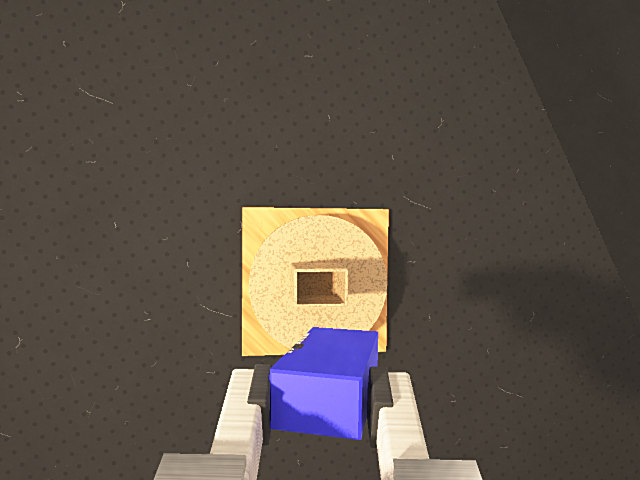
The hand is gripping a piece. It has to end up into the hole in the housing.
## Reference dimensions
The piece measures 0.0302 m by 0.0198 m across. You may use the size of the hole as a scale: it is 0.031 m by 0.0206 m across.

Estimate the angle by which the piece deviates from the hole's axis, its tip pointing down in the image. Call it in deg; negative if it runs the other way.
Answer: 1

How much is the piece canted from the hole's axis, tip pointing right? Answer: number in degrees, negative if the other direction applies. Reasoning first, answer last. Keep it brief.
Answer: Tip at (345, 350)
50 mm back along its center line: (322, 389)
If it were straight, that would be at (372, 392)
The difference has a component of 47.9 px left
At about 2.84 px/mm, that's 47.9 / 2.84 = 16.9 mm
Its tail end leans asin(16.9 / 50) = 20° that way, so its tip points right
Final answer: 20

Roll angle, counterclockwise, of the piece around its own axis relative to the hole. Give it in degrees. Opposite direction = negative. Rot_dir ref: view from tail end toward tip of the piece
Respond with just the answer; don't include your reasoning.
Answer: -1

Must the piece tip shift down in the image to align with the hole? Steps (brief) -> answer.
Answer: Tip at (345, 350), hole at (321, 287)
Gap along the axis ≈ 77.4 mm
Pushed straight in, it lands at (322, 314)
Its miss has a component of 26.2 px down in the image
Scale that way ≈ 1.56 px/mm
Offset = 26.2 / 1.56 = 16.8 mm
Final answer: no

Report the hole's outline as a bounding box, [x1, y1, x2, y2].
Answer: [296, 271, 345, 304]

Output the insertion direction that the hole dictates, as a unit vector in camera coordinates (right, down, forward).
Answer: [-0.13, -0.04, 0.99]

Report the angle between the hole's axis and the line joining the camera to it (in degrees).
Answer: 12

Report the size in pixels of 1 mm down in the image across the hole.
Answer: 1.6

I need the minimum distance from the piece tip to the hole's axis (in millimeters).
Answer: 16.8
